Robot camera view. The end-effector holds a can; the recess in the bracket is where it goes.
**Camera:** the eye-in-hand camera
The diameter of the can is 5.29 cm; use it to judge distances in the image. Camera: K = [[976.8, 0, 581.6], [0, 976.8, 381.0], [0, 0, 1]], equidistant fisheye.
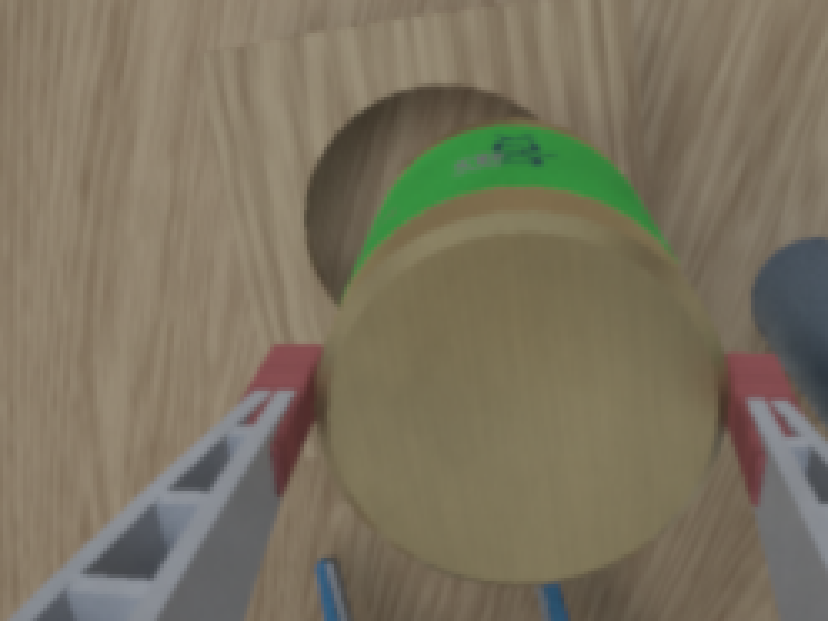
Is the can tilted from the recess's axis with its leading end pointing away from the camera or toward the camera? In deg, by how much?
2.7° away
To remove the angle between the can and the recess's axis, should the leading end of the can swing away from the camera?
no
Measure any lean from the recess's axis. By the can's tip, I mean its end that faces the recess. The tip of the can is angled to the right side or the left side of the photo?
It is angled to the left side.
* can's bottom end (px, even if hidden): [510, 250]
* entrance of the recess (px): [445, 227]
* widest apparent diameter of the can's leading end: 249 px
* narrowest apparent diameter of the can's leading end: 237 px
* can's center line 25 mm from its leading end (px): [513, 292]
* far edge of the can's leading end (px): [489, 363]
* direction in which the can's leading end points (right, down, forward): [-0.09, -0.41, 0.91]
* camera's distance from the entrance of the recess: 19.6 cm
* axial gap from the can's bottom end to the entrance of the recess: 6 mm
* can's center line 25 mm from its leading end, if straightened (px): [506, 297]
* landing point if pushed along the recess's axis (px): [511, 240]
